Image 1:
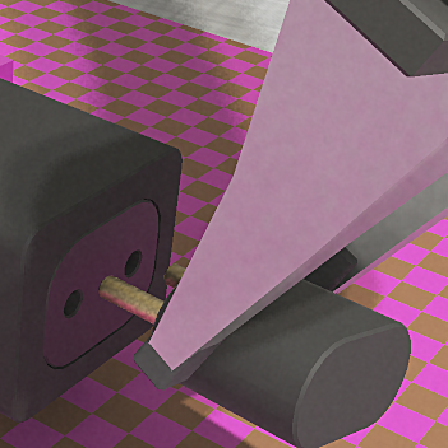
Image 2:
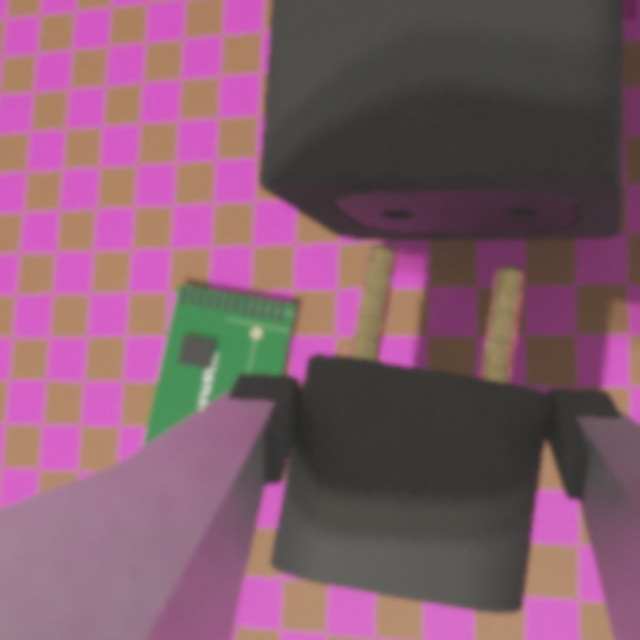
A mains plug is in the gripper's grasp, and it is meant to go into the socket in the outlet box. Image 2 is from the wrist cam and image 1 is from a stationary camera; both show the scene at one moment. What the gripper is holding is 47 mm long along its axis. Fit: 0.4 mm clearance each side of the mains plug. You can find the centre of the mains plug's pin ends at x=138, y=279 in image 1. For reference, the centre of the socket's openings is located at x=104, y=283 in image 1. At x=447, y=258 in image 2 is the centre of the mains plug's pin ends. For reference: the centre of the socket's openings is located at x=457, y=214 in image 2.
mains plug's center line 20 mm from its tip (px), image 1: x=224, y=321
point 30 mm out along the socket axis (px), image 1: x=239, y=349
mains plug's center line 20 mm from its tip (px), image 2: x=425, y=394
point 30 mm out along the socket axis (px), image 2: x=450, y=412
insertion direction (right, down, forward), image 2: [0.05, -0.99, 0.15]
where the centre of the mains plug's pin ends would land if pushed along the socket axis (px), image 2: x=449, y=207
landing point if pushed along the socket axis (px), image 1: x=105, y=263

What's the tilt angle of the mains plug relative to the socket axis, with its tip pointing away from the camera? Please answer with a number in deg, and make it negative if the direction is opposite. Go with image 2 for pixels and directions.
3

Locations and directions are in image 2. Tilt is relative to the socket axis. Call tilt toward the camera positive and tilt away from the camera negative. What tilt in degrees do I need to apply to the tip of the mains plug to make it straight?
+3°

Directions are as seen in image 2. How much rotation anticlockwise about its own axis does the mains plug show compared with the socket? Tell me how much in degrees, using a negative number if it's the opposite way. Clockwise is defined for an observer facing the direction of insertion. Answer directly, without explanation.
-15

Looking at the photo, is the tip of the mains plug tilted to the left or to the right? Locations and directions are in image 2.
To the right.

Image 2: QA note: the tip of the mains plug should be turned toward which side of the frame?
Left

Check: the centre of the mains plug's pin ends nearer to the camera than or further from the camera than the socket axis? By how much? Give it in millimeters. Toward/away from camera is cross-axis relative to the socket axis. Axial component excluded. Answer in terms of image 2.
4.5 mm nearer

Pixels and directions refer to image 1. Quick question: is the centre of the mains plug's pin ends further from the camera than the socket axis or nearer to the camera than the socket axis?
nearer

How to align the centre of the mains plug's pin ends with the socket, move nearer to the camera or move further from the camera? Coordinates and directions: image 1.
further
